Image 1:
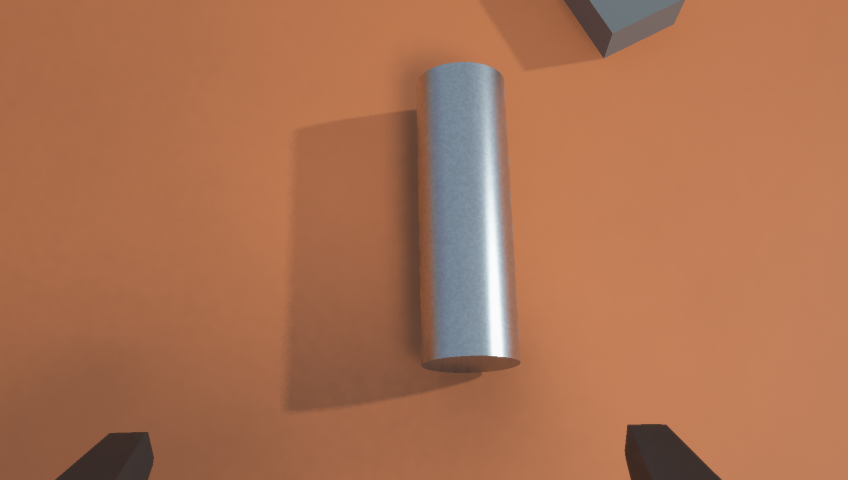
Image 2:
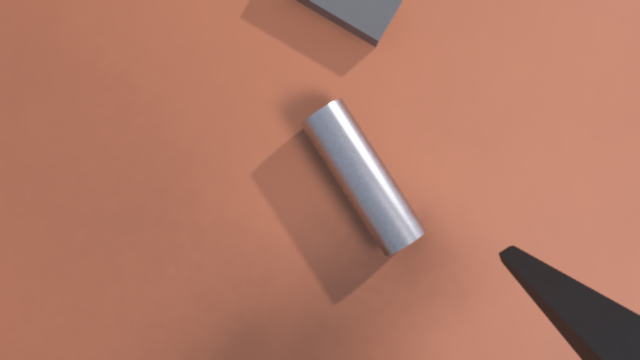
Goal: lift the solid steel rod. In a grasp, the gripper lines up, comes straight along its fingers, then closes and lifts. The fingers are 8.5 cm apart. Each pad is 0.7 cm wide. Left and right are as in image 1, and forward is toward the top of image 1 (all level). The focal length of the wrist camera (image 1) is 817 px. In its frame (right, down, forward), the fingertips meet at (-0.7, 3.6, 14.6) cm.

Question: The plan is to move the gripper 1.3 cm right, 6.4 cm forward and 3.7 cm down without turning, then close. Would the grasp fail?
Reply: No

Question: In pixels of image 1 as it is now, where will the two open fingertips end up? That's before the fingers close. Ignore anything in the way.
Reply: (280, 189) and (626, 182)

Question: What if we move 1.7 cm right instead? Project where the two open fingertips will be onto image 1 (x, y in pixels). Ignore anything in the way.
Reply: (247, 444) and (725, 437)

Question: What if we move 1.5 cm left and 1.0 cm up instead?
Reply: (43, 440) and (549, 432)

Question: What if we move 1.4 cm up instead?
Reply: (121, 438) and (644, 429)

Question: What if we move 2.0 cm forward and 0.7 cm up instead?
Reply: (150, 325) and (624, 317)
